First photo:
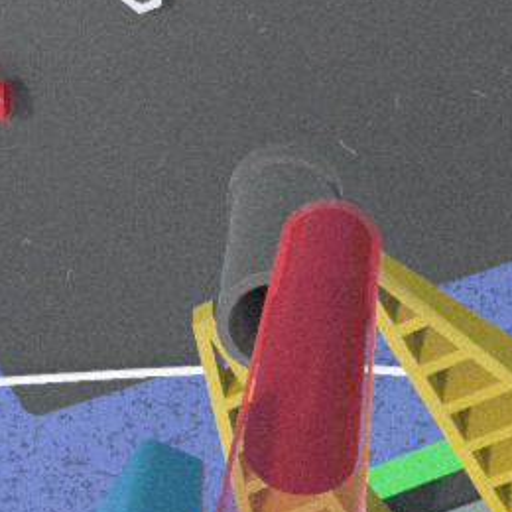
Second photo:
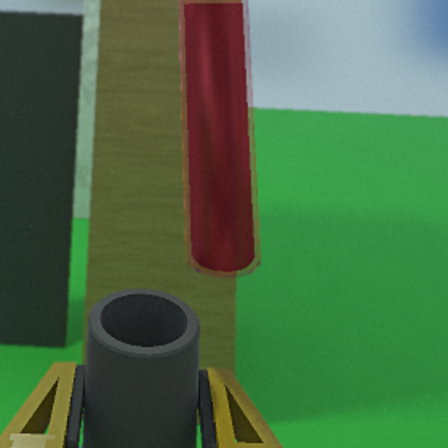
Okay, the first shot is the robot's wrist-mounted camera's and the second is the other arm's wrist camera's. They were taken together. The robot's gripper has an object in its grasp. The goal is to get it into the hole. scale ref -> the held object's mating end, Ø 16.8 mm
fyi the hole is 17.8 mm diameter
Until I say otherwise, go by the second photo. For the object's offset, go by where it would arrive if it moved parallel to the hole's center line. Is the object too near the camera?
No
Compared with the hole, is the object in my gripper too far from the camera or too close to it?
It's too far from the camera.
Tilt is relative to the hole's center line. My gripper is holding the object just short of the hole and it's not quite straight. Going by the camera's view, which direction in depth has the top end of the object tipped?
Away from the camera
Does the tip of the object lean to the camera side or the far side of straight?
It leans to the camera side, by 3°.
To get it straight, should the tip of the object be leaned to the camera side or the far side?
Lean it 3° to the far side.
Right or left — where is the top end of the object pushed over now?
It is pushed over to the left.
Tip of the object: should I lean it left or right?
Left.
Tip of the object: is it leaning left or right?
Right.
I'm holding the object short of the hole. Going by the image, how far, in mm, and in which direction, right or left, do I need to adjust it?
16.5 mm, left
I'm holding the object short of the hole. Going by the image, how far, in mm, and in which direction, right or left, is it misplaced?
16.5 mm, right
